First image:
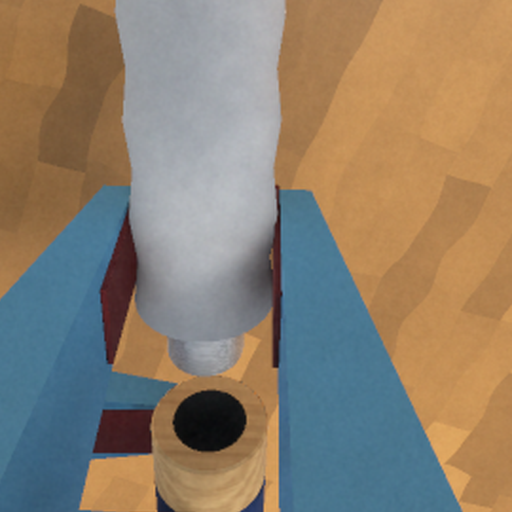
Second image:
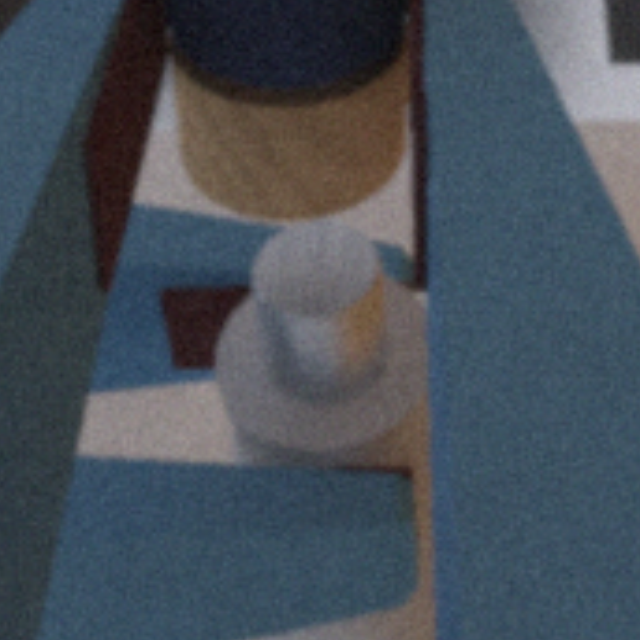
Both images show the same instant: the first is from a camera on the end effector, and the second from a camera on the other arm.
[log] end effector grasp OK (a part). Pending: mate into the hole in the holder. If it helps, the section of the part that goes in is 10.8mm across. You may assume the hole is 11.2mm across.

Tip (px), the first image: (205, 349)
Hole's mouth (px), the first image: (209, 419)
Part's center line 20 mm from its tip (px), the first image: (204, 233)
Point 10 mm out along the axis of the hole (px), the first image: (209, 373)
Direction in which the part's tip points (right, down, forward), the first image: [-0.03, 0.90, 0.43]
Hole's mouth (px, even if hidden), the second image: (294, 140)
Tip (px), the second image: (315, 266)
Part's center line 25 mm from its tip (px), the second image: (339, 462)
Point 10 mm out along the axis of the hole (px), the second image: (298, 232)
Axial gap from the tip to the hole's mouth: 13.2 mm
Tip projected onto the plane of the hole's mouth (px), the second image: (311, 145)
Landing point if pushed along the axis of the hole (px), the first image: (206, 411)
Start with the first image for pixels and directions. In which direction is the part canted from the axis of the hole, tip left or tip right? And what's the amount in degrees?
0°
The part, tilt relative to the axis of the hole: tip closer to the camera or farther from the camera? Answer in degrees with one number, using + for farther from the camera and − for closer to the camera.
-3
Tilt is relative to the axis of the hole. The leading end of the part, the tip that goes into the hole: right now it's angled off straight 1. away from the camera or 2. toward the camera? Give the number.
2
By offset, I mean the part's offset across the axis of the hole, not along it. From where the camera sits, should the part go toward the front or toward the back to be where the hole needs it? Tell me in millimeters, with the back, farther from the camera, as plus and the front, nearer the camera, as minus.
-1.4 mm
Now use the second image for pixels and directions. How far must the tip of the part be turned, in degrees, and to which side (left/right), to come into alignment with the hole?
3 degrees, right
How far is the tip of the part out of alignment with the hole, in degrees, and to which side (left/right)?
3 degrees, left
